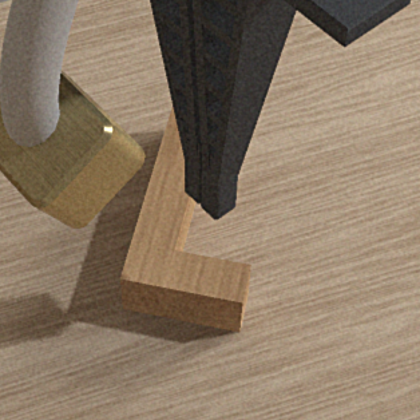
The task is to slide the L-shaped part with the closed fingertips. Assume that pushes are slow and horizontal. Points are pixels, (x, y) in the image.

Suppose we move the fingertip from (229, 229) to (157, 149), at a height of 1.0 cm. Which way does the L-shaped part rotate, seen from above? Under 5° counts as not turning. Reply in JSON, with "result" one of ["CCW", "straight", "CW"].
{"result": "CCW"}
